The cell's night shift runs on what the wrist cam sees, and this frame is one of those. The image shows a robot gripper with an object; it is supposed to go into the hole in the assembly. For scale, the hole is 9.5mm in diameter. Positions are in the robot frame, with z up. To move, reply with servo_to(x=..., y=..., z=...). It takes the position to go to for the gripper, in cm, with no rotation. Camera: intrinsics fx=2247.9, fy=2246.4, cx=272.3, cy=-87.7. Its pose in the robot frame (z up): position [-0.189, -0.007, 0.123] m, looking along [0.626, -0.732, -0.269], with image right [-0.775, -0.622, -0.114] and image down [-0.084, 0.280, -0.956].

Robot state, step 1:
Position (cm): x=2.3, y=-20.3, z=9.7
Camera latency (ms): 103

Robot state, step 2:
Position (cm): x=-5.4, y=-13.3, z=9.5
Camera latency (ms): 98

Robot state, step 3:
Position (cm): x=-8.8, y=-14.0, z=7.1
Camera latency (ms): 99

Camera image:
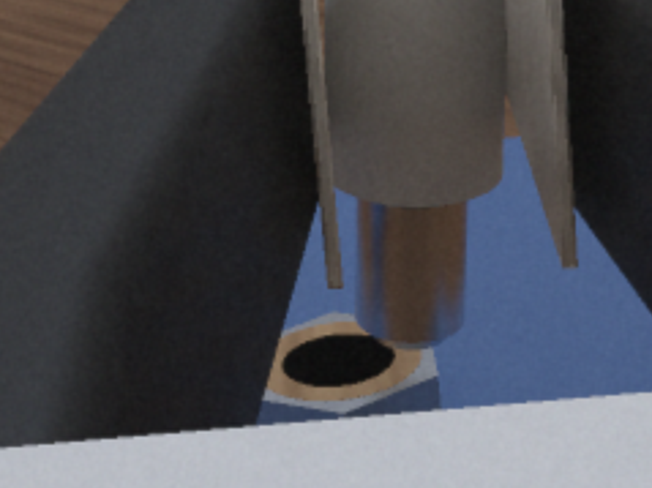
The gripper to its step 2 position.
servo_to(x=-5.4, y=-13.3, z=9.5)
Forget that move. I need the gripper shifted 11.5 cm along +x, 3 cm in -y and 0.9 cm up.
servo_to(x=2.7, y=-17.0, z=8.0)
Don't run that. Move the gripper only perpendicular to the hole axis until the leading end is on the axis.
servo_to(x=-7.9, y=-14.1, z=7.1)
